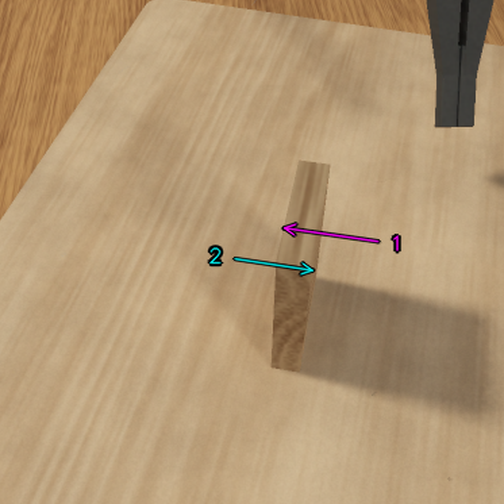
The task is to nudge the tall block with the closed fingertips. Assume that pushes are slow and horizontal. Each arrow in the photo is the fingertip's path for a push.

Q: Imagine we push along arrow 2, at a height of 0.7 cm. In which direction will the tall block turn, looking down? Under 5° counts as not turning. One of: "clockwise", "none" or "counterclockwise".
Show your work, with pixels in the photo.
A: The push goes from (234, 258) to (312, 270).
In the photo, it goes mostly right.
The center of mass is at (299, 271). Projected to the push's height, it's at (295, 310).
The push's line passes above the center of mass.
Pushing right, above the center of mass, turns it clockwise.
Answer: clockwise
